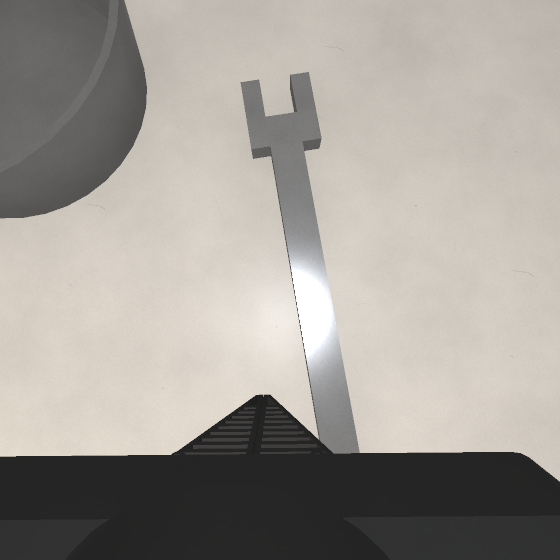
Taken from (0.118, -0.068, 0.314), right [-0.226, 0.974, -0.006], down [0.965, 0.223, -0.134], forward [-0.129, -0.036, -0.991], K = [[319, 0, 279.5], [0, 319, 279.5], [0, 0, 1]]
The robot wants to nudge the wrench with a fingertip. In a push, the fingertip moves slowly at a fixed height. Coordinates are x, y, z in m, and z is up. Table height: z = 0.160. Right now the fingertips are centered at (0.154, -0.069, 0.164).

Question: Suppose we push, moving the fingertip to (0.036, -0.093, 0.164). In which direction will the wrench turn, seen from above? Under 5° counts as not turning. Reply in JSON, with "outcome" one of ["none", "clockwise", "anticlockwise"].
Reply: {"outcome": "none"}
